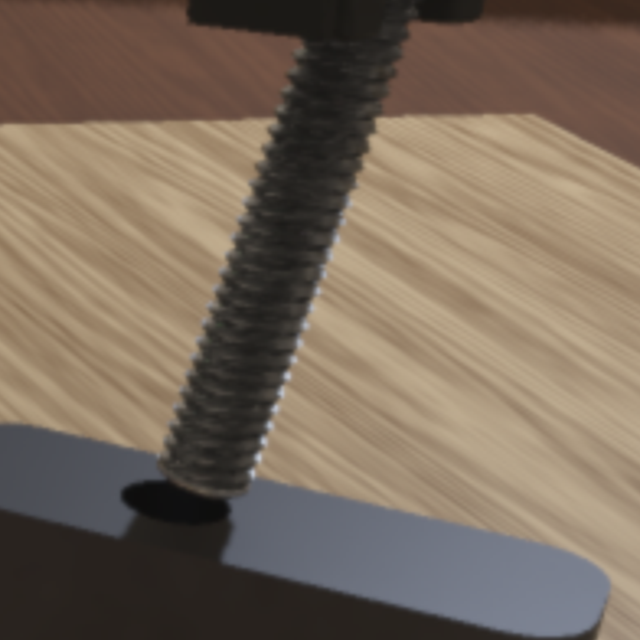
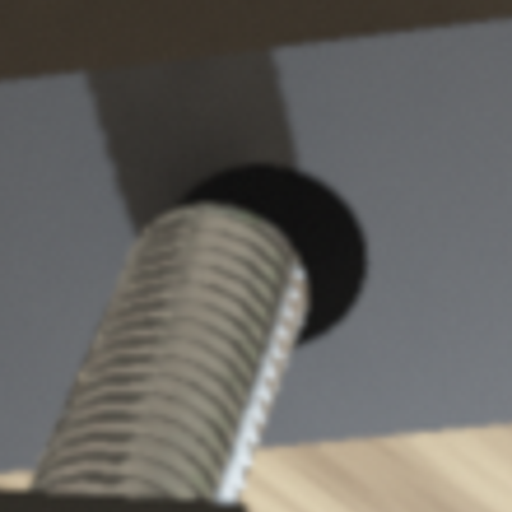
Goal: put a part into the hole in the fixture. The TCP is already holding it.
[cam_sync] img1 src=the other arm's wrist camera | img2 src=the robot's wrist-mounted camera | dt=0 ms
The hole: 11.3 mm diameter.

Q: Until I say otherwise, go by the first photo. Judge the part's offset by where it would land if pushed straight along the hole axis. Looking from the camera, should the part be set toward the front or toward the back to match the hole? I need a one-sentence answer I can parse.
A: It should be set toward the back.
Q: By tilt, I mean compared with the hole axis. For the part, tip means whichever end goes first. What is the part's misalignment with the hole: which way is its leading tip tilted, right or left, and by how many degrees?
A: Left, 8 degrees
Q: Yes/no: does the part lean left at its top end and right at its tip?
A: no
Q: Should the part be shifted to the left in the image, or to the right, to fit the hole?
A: It should be shifted to the left.
